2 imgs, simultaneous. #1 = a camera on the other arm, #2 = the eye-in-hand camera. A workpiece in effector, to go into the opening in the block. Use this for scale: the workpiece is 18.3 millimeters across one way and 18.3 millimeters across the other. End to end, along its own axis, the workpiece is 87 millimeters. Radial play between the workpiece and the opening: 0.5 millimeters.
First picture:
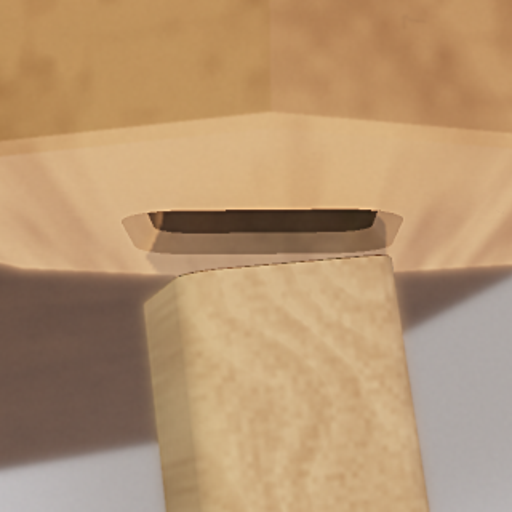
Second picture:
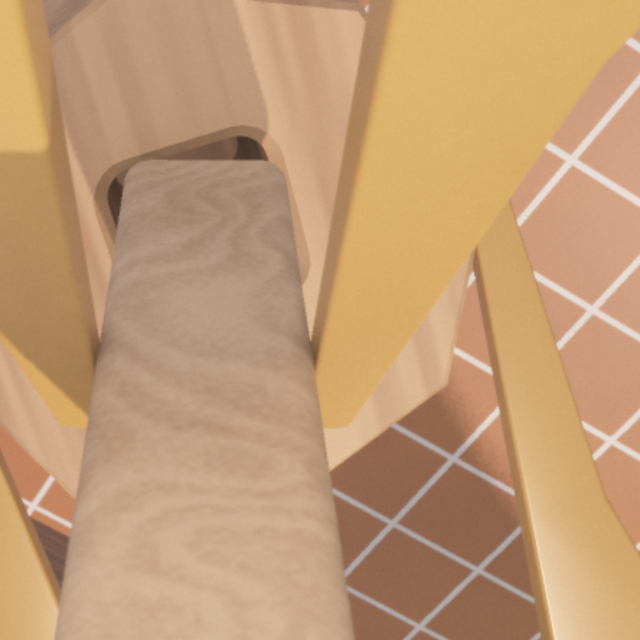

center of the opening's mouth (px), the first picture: [262, 233]
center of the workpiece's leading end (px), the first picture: [263, 280]
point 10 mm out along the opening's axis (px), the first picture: [263, 354]
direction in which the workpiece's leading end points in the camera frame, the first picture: [-0.13, -0.95, 0.28]
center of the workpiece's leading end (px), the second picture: [205, 236]
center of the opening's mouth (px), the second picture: [204, 233]
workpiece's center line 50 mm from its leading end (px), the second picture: [204, 456]
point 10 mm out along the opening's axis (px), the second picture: [214, 263]
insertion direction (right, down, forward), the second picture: [-0.12, -0.44, 0.89]
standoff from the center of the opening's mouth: 3.8 mm
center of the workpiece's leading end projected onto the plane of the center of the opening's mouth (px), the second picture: [201, 225]
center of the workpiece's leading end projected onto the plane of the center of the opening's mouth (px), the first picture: [262, 235]
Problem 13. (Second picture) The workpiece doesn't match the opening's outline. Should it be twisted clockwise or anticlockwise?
anticlockwise
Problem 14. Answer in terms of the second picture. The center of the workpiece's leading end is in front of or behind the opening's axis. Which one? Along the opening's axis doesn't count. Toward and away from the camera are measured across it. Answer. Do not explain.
in front
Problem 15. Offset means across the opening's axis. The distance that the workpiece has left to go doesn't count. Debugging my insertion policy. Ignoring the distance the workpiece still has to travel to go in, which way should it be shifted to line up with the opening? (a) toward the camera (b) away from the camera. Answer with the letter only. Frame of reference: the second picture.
b
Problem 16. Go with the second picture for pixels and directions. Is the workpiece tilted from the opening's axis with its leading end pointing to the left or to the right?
right
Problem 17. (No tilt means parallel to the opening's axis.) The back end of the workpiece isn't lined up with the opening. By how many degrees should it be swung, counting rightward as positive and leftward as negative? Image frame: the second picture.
+7°
